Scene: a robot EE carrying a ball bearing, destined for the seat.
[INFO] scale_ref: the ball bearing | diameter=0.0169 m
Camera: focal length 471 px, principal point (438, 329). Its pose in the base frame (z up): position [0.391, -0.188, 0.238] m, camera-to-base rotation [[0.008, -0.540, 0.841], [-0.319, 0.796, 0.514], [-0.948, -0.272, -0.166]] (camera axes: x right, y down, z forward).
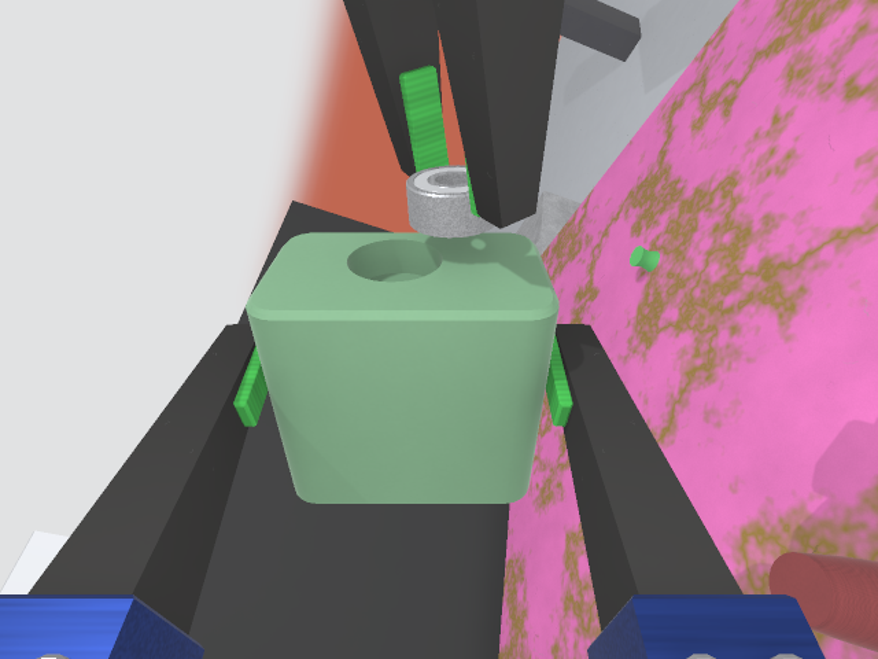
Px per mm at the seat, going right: 5.4
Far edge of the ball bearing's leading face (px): (451, 202)
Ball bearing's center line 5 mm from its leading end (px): (453, 192)
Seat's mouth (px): (394, 258)
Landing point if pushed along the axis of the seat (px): (453, 245)
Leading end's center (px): (454, 218)
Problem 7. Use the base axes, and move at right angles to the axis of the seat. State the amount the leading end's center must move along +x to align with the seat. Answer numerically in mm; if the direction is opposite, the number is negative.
-6.0
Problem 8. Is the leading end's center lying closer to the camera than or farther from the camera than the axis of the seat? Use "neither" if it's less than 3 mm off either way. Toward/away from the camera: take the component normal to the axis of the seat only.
Farther
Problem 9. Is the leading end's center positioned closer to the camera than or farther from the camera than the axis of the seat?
Farther
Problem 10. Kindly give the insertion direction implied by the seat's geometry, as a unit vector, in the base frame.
[0.03, 0.95, -0.32]
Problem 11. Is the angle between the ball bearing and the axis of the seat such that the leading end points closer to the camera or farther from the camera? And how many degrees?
Farther, 1 deg
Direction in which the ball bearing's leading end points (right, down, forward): [0.04, 0.81, 0.58]
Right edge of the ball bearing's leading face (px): (498, 216)
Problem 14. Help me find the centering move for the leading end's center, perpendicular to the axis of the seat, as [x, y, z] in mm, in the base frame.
[-6.0, 3.6, 10.2]
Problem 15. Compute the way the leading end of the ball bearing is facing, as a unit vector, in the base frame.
[0.05, 0.93, -0.36]
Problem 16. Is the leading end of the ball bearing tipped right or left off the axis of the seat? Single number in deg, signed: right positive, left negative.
3
